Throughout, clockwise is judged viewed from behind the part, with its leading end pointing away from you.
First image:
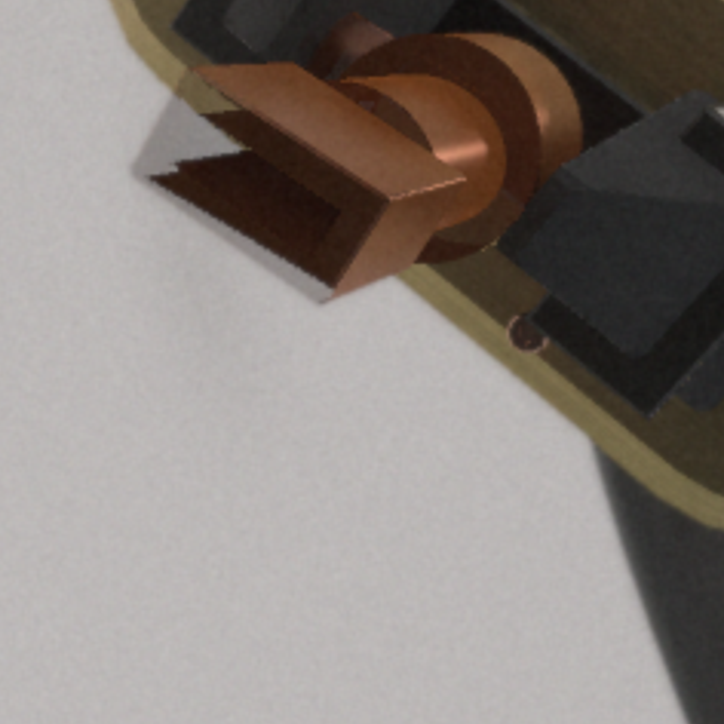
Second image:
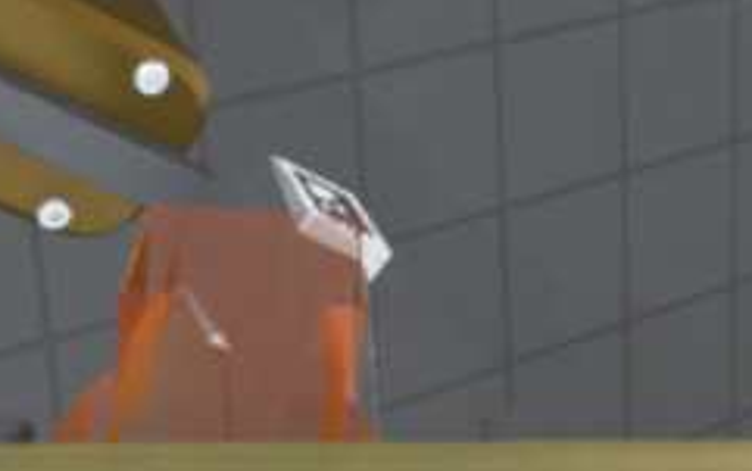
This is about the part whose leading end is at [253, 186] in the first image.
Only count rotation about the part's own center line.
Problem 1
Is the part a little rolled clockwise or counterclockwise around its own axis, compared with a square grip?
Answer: clockwise

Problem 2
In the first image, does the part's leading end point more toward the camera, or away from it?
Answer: toward
